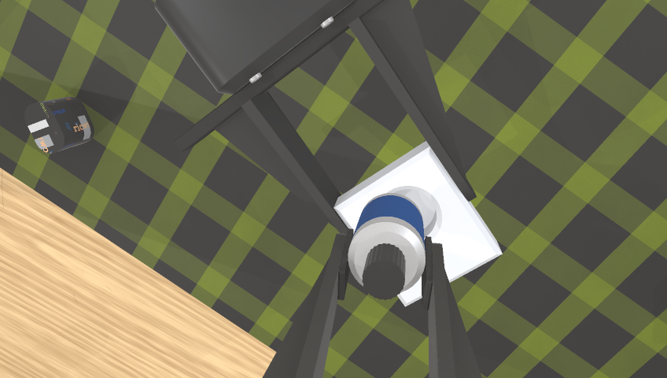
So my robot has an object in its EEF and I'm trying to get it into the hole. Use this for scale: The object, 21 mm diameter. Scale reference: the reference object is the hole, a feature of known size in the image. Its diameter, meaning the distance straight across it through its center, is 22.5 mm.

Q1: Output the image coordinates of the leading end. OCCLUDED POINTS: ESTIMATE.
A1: [391, 221]

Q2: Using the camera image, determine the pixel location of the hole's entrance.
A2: [407, 218]

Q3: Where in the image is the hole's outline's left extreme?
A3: [379, 216]

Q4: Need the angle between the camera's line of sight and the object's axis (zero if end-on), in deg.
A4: 18°

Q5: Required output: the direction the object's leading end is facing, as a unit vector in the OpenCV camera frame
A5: [0.15, -0.24, 0.96]

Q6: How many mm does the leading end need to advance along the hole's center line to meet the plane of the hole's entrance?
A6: 27.8 mm

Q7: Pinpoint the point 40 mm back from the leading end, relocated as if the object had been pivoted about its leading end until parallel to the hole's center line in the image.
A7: [386, 275]

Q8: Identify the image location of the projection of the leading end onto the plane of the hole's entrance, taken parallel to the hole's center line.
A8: [393, 196]

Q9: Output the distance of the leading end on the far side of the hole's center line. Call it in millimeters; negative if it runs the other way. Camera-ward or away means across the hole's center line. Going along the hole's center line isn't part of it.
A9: -8.6

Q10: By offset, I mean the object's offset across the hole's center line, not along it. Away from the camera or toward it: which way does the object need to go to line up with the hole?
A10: away

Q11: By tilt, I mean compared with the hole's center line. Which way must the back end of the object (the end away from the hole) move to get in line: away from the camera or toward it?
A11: Away from the camera

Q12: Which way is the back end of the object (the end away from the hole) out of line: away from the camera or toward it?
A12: Toward it
